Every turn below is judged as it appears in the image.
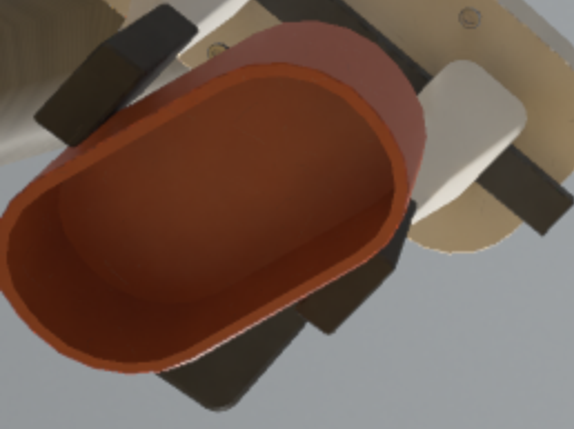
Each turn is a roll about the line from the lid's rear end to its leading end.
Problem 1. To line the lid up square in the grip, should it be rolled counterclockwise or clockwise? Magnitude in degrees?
Counterclockwise, 15.5°
